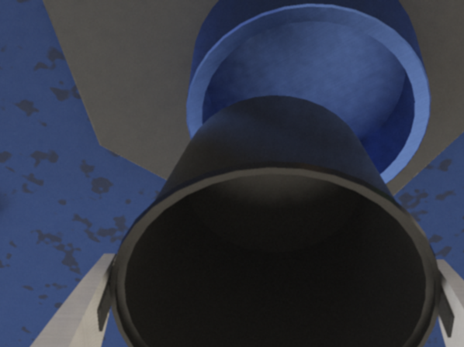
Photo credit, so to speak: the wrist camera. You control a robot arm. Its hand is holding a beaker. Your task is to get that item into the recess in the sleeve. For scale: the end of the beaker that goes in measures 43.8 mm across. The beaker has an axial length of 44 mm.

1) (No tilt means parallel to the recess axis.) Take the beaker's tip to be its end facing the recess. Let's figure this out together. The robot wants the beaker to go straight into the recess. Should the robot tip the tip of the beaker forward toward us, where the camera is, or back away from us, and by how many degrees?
Forward toward us, 6 degrees.
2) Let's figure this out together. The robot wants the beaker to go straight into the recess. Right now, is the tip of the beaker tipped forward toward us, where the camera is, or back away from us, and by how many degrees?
Back away from us, 6 degrees.
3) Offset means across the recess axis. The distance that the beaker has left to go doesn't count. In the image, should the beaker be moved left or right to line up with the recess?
Right
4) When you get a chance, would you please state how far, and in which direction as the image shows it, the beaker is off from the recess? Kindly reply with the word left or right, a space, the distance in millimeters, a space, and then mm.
left 8.4 mm
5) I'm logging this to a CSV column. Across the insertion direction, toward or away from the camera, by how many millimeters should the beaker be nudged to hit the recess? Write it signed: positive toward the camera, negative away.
7.3
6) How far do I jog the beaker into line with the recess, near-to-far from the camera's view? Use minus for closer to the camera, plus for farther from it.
-7.3 mm
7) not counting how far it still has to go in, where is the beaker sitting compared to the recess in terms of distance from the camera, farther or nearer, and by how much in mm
farther, 7.3 mm
